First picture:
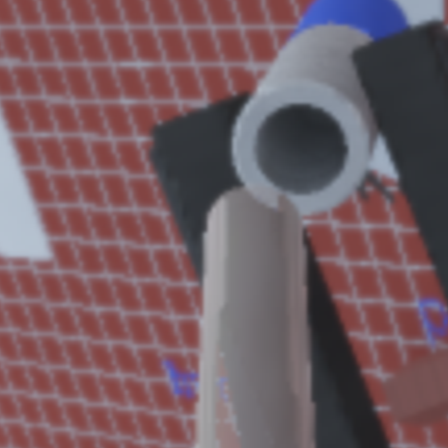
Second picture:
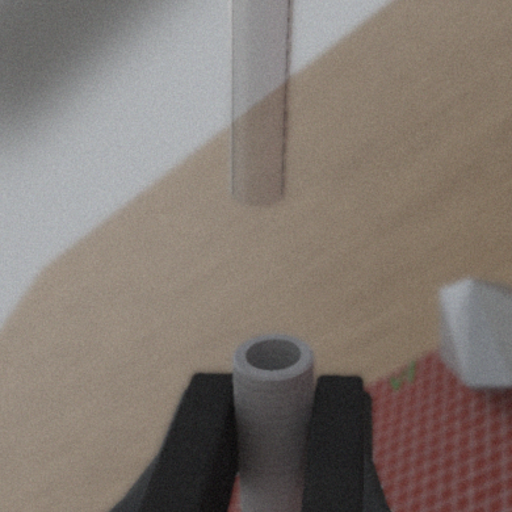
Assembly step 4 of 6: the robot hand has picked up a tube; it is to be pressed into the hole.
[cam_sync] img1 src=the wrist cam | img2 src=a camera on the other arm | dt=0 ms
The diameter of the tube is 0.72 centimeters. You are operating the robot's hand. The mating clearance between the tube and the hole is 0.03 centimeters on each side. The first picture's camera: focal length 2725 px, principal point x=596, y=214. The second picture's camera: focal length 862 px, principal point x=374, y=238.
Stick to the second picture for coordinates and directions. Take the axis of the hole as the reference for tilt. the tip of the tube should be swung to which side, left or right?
right
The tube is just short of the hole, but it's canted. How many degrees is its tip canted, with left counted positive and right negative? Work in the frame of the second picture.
+3°
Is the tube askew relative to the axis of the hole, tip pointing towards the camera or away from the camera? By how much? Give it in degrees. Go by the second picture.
8° away
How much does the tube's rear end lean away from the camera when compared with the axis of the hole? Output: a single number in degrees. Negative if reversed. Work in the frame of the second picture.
-8
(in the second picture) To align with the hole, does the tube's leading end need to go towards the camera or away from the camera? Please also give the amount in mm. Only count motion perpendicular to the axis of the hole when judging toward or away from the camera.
0 mm
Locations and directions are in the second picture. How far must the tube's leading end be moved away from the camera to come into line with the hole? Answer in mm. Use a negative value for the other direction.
0
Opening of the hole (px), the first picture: x=300, y=149
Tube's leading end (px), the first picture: x=254, y=230
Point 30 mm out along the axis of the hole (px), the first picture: x=260, y=231
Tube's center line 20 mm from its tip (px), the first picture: x=255, y=326
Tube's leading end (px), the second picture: x=257, y=192
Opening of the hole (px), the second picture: x=273, y=354
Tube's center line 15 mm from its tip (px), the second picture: x=259, y=83
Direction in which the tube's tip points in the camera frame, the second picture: [-0.09, 0.82, 0.56]
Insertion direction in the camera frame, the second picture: [-0.03, 0.89, 0.45]
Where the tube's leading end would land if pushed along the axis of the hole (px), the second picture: x=263, y=356
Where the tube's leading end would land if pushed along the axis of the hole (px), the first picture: x=289, y=161
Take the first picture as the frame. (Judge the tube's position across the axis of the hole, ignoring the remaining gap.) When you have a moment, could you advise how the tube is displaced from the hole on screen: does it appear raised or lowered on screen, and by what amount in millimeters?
Lowered, 1 mm
